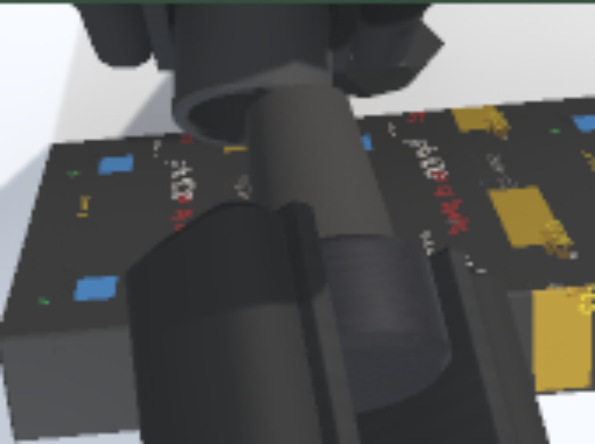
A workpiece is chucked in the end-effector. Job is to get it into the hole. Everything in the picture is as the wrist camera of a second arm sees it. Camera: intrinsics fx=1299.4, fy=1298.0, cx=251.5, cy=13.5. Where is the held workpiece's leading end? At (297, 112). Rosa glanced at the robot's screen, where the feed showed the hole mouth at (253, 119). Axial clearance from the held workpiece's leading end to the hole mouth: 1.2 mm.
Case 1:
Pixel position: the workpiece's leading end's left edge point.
(244, 120)
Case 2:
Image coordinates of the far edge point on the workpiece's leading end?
(298, 139)
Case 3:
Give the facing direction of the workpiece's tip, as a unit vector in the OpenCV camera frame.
[-0.15, -0.80, 0.58]
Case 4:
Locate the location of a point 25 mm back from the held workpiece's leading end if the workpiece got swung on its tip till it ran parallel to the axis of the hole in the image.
(304, 379)
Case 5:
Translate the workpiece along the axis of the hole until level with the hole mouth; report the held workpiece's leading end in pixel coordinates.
(297, 101)
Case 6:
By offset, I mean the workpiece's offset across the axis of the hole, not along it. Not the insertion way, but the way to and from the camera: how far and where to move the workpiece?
4.3 mm farther from the camera
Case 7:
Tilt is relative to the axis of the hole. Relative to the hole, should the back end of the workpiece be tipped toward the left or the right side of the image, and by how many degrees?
Toward the left side, 8 degrees
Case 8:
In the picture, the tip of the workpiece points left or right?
left
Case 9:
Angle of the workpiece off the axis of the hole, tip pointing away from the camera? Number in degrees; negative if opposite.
8
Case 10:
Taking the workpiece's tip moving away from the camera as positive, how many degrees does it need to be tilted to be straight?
-8°
